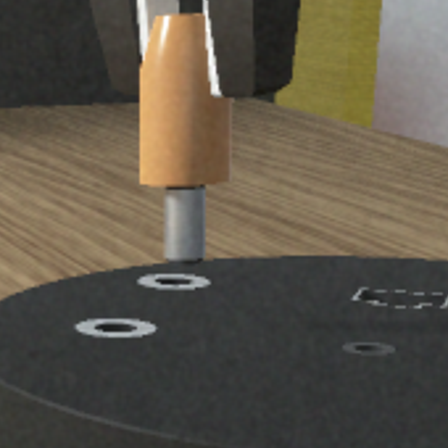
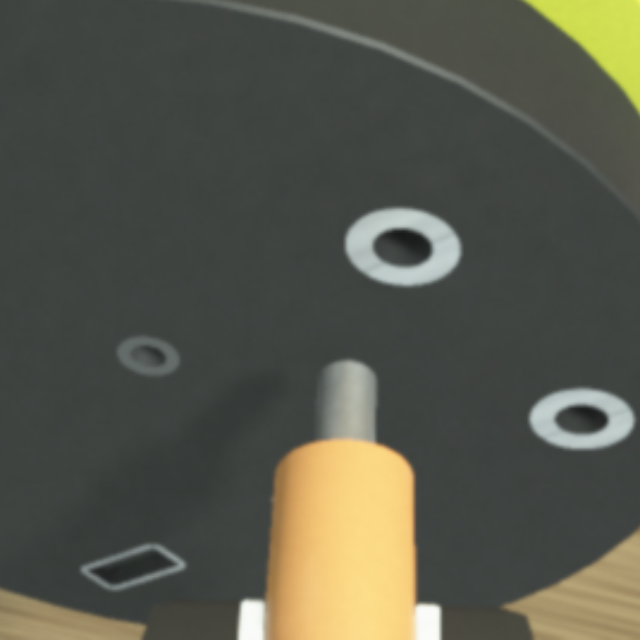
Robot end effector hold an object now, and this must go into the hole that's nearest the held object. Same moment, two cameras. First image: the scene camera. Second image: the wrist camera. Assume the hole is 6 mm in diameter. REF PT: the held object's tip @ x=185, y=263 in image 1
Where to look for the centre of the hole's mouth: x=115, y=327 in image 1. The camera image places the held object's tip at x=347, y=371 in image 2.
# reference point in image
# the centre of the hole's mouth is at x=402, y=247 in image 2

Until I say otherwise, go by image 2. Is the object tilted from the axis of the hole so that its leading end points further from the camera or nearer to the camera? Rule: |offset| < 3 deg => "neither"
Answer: neither
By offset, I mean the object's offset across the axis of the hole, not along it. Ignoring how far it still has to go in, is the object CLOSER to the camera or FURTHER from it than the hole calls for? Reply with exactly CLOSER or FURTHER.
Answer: FURTHER
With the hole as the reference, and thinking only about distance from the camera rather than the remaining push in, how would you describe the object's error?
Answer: Further from the camera than the target
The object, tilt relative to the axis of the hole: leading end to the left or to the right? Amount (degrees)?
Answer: Left, 4 deg
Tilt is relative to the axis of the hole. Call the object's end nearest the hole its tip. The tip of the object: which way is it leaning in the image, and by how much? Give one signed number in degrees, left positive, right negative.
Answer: 4°
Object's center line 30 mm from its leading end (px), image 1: x=186, y=35
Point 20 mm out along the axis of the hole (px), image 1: x=121, y=182
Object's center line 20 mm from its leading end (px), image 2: x=341, y=577
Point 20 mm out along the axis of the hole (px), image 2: x=388, y=431
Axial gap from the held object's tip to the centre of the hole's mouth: 9.0 mm
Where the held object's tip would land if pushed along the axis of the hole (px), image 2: x=355, y=295
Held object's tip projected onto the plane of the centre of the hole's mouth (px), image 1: x=182, y=327
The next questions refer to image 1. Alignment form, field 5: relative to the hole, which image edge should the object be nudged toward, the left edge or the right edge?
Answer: Left edge
